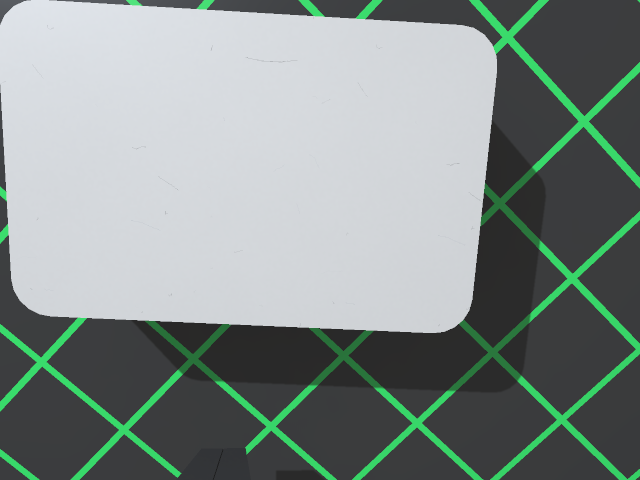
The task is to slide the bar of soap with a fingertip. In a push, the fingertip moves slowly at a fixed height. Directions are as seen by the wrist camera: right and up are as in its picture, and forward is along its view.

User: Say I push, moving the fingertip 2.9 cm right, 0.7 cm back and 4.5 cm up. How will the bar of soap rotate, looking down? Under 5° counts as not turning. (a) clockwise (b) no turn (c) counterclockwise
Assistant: c

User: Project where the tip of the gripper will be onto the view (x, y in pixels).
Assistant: (368, 261)
